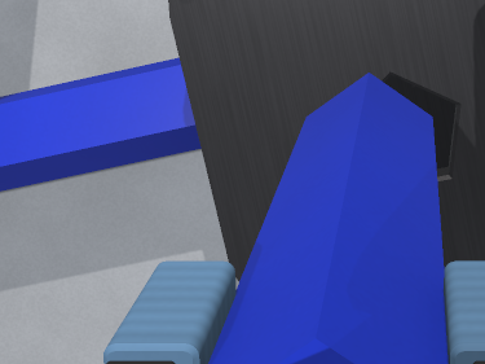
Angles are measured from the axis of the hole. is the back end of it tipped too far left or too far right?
right
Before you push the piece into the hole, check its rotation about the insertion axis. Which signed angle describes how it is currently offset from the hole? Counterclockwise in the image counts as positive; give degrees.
-12°
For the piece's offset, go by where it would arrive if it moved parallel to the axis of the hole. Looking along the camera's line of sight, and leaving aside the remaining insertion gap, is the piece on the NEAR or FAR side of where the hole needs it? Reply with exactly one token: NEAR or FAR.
NEAR
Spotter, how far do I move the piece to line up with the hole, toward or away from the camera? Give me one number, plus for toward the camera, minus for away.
-5 mm
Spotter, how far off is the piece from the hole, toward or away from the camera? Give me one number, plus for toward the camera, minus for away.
+5 mm
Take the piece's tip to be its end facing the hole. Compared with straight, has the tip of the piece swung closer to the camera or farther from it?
closer
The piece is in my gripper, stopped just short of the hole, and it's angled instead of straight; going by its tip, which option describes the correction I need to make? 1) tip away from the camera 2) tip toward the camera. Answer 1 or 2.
1
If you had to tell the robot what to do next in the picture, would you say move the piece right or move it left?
I'd say move it right.
